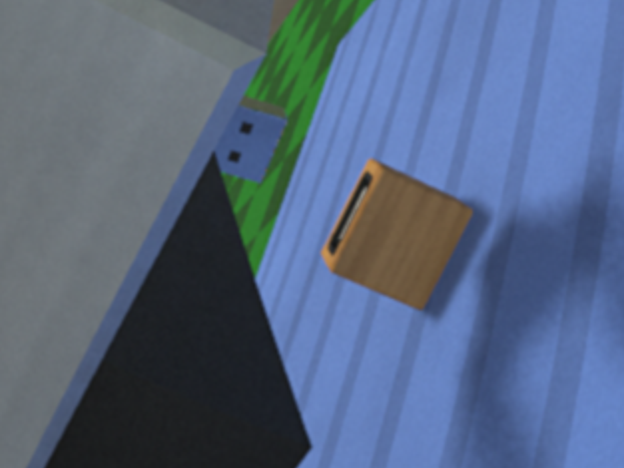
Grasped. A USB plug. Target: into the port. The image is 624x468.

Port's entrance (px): (349, 213)
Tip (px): (272, 145)
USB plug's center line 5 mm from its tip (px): (243, 137)
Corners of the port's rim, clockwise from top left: (364, 176), (370, 182), (335, 250), (330, 242)
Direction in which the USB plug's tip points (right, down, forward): [0.91, 0.31, 0.27]
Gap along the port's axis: 16.8 mm
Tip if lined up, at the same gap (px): (257, 170)
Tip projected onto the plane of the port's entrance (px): (366, 189)
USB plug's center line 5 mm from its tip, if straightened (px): (244, 132)

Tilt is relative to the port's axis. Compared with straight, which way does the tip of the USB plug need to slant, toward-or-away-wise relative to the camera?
Toward the camera

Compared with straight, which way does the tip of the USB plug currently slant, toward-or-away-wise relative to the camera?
Away from the camera

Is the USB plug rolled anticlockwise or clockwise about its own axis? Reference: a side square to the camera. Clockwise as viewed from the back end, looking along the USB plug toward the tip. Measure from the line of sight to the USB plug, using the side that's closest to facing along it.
Clockwise

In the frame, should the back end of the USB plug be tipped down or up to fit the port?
up

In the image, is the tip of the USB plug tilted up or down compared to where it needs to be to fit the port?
up

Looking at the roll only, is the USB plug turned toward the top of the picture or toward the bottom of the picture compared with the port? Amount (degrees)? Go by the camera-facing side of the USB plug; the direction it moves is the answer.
Down, 17°
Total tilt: 11°
